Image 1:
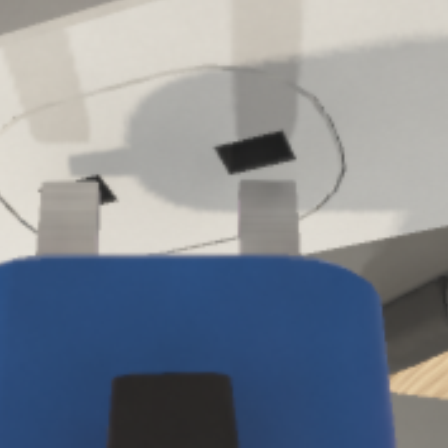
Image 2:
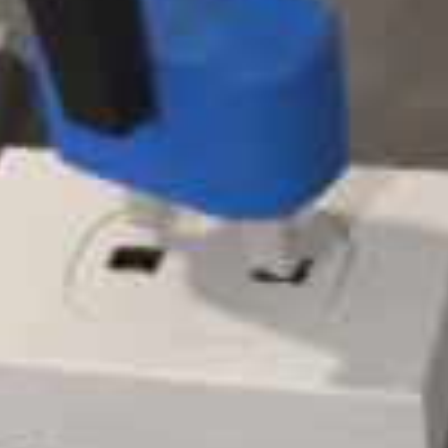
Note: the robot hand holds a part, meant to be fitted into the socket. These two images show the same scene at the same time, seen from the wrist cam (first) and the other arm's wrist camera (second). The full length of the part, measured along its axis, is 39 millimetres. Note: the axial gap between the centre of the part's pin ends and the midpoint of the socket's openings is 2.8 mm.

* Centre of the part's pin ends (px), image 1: (168, 189)
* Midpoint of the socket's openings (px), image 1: (164, 174)
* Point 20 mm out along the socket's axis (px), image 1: (163, 328)
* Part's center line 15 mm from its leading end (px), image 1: (167, 303)
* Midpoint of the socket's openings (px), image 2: (208, 264)
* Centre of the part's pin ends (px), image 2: (213, 245)
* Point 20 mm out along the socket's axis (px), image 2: (190, 151)
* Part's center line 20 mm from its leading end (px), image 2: (196, 129)
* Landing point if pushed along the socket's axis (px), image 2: (215, 260)
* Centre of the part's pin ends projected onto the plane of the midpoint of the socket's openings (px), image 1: (168, 168)
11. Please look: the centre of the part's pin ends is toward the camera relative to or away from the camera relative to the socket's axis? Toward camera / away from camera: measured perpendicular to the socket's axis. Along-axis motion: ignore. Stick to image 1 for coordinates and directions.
Toward
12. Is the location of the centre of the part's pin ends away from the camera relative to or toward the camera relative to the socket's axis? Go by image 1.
Toward
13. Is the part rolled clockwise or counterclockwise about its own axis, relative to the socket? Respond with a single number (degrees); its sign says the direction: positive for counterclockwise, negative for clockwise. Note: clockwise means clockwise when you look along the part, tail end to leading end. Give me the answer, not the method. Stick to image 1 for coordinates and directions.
-21
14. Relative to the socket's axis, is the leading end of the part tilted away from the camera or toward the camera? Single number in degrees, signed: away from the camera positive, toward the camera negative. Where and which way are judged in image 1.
+1
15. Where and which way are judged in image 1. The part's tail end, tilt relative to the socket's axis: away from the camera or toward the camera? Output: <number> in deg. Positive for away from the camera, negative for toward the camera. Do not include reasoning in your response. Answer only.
-1
